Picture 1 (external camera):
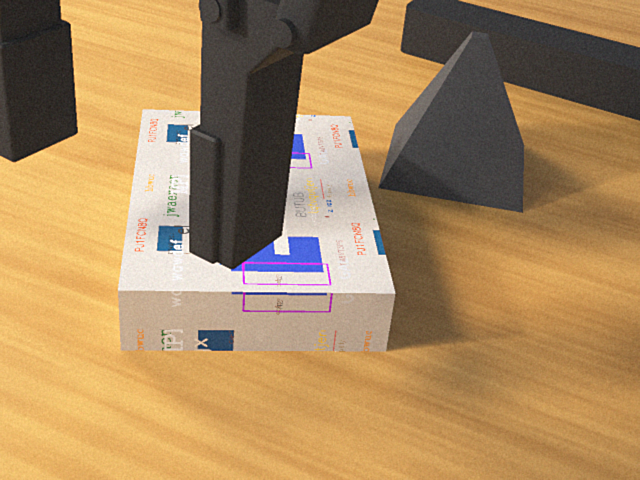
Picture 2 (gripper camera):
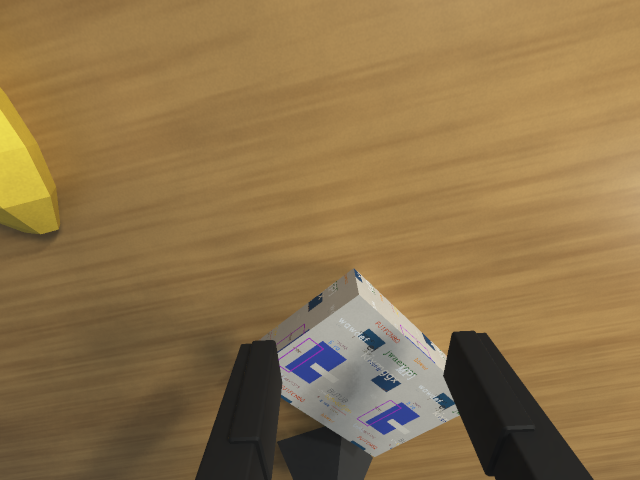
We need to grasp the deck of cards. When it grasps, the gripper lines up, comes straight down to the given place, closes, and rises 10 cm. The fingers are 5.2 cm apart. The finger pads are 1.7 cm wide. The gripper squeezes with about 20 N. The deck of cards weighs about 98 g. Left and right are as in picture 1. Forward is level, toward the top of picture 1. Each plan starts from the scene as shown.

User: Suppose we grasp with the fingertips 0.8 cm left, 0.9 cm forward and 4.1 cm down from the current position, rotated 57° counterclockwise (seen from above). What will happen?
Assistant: A finger hits the deck of cards on the way in.

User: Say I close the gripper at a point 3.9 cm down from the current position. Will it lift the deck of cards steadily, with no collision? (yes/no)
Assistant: no

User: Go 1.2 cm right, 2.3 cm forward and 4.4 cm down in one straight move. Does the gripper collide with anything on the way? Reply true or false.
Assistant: true
